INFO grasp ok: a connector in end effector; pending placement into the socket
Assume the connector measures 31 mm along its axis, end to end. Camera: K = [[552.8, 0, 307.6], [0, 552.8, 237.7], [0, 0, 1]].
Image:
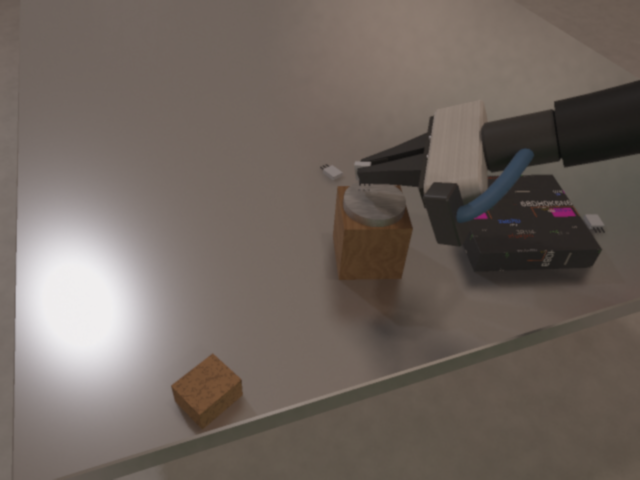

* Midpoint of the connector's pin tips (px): (364, 185)
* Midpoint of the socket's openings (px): (364, 189)
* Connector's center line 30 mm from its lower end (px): (362, 163)
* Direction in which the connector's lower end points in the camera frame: [0.16, 0.67, 0.73]
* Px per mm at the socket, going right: 0.9
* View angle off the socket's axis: 52 degrees
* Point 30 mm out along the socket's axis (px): (367, 166)
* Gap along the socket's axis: 4.9 mm
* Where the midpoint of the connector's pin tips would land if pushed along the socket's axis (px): (364, 189)
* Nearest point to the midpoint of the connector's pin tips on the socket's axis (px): (364, 186)

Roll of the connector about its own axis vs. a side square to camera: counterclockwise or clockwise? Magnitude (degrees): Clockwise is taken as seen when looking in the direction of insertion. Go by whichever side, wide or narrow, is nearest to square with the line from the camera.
Unclear from this view: somewhere between 31 degrees clockwise and 4 degrees counterclockwise. A closer look or another angle would help.

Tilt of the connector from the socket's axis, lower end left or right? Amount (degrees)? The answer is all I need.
Right, 10 degrees

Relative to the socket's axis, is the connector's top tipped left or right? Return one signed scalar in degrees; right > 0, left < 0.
-10

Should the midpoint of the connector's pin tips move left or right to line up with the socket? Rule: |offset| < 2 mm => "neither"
neither

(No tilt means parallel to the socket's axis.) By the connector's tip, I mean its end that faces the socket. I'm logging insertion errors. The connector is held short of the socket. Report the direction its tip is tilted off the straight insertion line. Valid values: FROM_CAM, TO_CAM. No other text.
FROM_CAM

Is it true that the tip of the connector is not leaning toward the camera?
Yes

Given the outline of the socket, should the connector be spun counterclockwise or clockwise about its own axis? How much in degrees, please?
Unclear from this view: somewhere between 3 degrees counterclockwise and 38 degrees counterclockwise. A closer look or another angle would help.
